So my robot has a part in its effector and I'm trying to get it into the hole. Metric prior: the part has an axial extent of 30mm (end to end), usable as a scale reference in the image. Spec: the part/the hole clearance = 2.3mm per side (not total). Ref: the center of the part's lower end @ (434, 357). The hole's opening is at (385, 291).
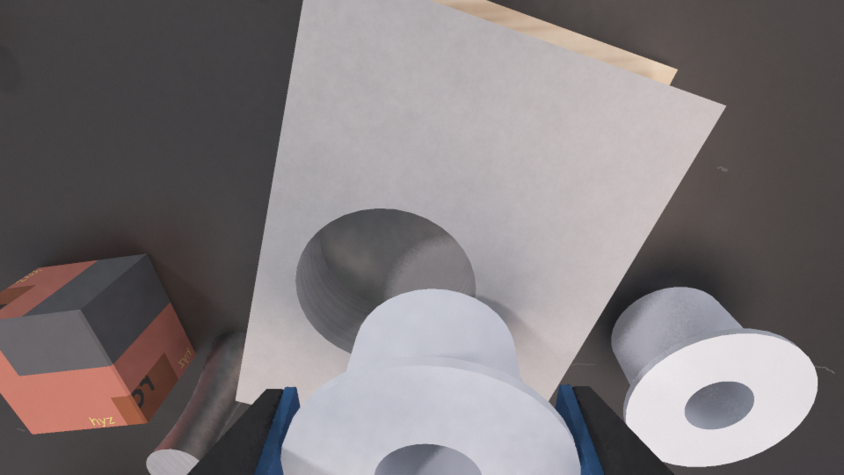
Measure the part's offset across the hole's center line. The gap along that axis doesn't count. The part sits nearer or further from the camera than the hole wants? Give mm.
Further, 11.4 mm.
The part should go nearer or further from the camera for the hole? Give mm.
Nearer, 11.4 mm.
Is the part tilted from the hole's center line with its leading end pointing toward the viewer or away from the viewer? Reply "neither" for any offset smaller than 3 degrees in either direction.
neither
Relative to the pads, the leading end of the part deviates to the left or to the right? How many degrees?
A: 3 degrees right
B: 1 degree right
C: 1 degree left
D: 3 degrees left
A
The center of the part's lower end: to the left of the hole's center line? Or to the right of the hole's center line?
Right
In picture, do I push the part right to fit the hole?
No
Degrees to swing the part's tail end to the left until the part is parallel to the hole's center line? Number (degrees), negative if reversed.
-2
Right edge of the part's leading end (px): (514, 366)
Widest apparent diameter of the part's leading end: 161 px
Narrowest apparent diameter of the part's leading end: 127 px
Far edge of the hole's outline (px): (381, 360)
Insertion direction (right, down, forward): [0.02, -0.45, 0.89]
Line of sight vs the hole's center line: 34 degrees
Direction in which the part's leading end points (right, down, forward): [0.05, -0.43, 0.90]
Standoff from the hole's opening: 7.2 mm
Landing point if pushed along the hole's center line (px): (434, 337)
